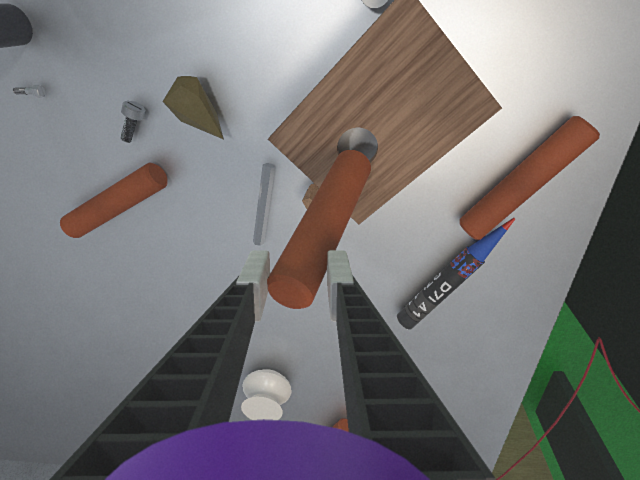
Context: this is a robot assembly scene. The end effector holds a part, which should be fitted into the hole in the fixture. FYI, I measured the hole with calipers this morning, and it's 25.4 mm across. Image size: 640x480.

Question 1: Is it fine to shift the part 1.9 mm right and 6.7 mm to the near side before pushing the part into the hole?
No. Tilt the part's back end 15° right and 14° to the near side, pivoting on its leading end. Then make that move, and guide it straight in.

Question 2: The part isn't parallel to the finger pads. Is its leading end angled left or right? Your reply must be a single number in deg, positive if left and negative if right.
-20

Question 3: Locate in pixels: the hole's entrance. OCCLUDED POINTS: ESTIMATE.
(357, 148)

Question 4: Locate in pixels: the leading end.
(354, 164)

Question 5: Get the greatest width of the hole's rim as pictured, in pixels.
41

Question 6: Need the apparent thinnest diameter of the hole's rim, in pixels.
40

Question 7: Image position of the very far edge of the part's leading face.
(354, 176)

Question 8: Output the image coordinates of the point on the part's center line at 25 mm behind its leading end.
(341, 188)

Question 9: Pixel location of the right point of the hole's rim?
(378, 148)

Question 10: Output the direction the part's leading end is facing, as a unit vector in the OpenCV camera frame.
[0.34, -0.67, 0.66]

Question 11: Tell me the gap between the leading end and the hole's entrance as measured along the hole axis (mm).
10.0

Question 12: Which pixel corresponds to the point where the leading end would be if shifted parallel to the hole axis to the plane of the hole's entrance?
(354, 158)

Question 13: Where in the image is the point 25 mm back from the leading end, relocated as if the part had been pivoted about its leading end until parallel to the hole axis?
(353, 180)
